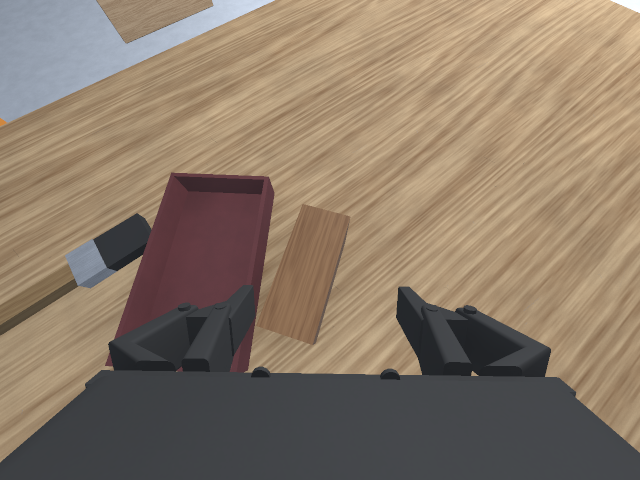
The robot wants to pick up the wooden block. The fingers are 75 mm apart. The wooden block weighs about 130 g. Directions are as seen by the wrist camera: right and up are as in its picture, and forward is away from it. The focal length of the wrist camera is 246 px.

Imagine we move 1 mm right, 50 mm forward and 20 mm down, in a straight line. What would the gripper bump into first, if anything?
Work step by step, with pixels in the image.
Path of the gripper's tip: [325, 301] to [325, 312]
Height above the table: 95 mm to 41 mm
After 34 mm, a finger hits the wooden block at [267, 320].
Answer: The wooden block

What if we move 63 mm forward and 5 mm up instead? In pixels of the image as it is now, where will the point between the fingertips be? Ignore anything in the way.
[323, 274]

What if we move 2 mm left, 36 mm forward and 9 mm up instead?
[321, 275]

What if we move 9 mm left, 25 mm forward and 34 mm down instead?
[310, 345]

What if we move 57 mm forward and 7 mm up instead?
[323, 274]
